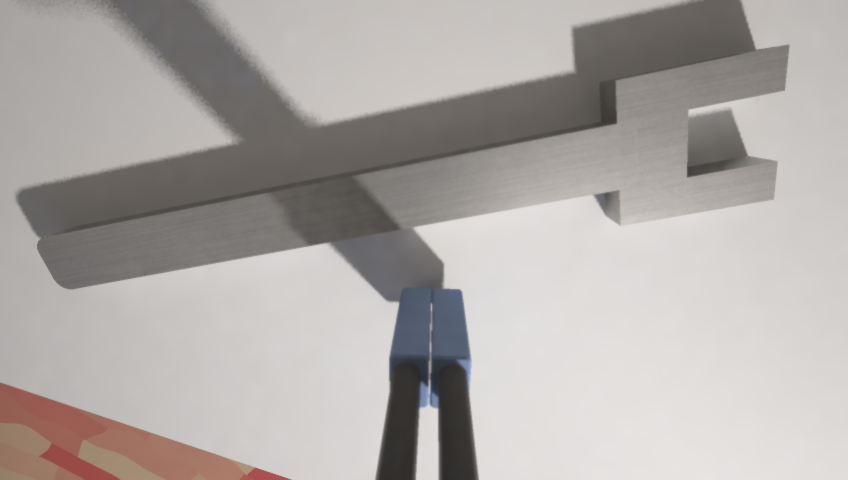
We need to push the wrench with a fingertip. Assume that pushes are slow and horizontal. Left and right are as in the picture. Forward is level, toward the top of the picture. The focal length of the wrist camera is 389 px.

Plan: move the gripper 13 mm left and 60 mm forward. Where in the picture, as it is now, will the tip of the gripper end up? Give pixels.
[379, 88]

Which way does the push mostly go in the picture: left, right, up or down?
up

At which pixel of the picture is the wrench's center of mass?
[415, 192]

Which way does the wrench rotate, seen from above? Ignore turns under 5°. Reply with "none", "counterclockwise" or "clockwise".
clockwise
